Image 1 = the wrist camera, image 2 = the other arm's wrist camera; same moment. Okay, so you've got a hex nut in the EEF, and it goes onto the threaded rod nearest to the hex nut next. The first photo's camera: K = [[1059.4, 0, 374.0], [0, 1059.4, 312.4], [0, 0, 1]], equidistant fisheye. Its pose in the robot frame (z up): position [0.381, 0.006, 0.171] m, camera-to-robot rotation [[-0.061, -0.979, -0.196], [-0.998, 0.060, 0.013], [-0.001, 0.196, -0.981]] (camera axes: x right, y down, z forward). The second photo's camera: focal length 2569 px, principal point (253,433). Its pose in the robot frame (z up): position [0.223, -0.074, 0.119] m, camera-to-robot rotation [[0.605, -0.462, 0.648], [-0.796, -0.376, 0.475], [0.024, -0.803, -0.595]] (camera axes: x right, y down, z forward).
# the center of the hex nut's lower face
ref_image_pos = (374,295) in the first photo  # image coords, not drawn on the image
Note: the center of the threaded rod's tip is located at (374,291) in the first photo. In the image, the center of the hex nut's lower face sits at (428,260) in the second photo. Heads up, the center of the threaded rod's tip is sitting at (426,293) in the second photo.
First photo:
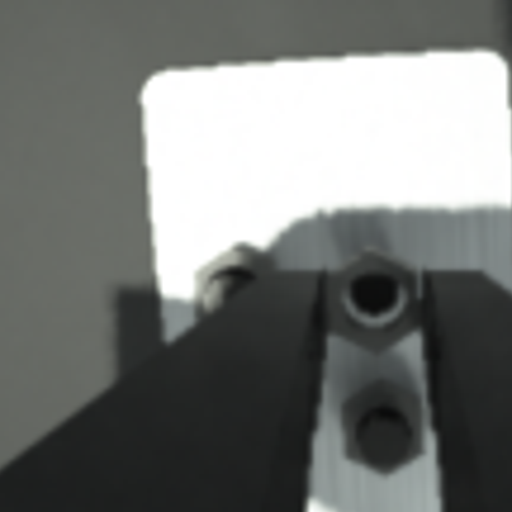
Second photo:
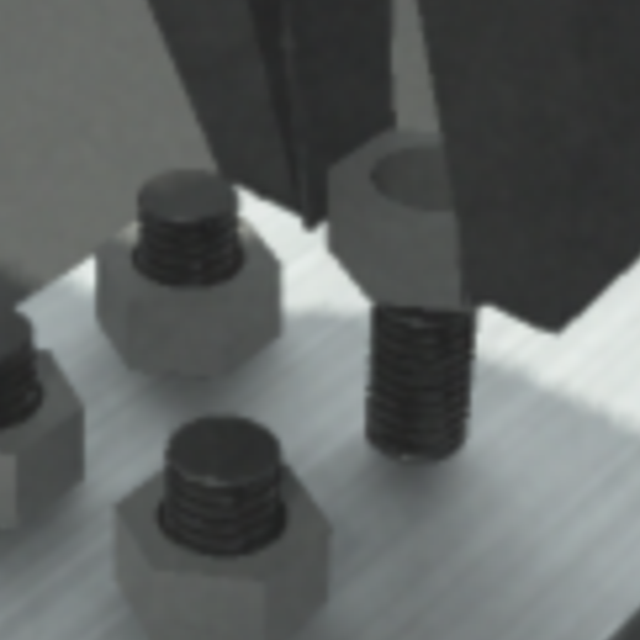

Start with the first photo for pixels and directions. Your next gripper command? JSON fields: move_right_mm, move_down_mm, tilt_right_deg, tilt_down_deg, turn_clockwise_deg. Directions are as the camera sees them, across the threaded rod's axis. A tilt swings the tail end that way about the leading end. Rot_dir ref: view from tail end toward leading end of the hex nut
{"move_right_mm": 0.0, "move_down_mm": 0.0, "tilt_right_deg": 0, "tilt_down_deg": 0, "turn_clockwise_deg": 0}
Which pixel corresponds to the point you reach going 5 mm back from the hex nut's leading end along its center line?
(374,301)
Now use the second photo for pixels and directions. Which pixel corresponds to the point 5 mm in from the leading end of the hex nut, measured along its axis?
(433,200)
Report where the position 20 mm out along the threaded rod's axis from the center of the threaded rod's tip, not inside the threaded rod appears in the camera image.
(445,43)
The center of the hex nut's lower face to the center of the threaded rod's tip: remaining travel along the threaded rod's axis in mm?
3 mm
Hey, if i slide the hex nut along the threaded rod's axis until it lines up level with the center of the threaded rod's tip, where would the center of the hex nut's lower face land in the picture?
(426,293)
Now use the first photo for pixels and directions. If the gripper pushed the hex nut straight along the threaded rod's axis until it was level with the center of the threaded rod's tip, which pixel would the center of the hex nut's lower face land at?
(374,291)
